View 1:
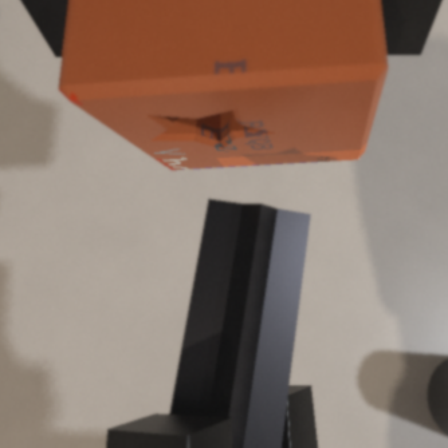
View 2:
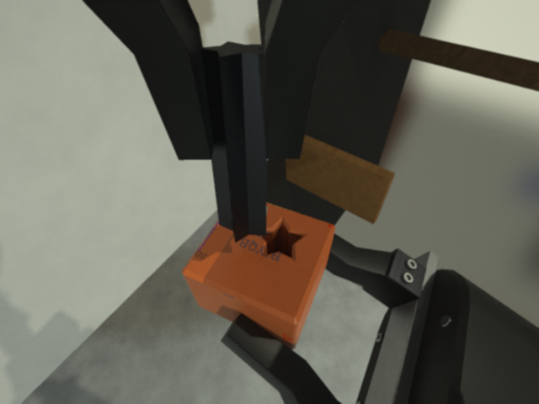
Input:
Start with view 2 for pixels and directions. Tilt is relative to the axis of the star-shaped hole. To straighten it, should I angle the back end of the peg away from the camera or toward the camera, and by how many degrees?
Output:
Toward the camera, 11 degrees
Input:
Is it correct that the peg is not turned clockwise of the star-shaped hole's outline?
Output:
Yes
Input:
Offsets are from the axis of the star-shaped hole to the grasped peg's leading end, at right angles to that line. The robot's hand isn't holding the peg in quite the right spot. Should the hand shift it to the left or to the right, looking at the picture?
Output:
It should shift it to the right.
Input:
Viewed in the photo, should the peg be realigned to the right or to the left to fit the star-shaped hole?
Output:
Right
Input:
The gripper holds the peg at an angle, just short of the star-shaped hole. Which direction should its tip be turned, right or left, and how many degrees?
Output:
Right, 3 degrees
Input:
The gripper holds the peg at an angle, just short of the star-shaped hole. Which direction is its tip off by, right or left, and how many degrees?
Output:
Left, 3 degrees
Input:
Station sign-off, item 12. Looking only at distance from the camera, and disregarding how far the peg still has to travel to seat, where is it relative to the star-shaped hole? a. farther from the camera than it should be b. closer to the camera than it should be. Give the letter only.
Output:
b
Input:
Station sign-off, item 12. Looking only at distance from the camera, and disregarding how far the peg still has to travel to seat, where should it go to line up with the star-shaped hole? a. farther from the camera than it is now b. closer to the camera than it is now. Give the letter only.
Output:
a
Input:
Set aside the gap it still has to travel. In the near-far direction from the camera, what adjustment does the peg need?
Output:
Move it farther from the camera.
